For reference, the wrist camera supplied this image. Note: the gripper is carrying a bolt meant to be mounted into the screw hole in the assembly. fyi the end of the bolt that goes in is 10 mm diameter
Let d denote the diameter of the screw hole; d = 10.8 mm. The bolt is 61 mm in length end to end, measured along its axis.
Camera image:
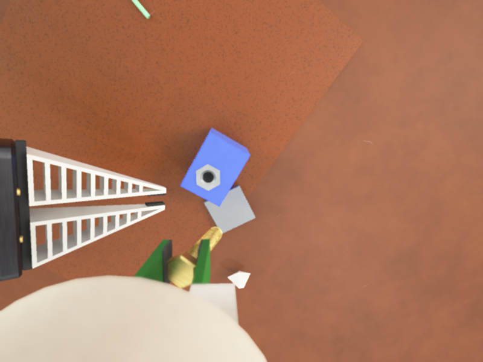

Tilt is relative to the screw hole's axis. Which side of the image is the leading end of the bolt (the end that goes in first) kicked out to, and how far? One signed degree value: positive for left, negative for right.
-16°
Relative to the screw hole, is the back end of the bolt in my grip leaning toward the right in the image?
No
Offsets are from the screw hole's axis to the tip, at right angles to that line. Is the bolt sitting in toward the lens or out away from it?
out
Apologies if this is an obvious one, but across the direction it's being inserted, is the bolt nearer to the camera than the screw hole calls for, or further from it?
further
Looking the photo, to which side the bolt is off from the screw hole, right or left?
Right
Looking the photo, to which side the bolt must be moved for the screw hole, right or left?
Left
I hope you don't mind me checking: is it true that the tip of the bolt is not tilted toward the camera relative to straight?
Yes
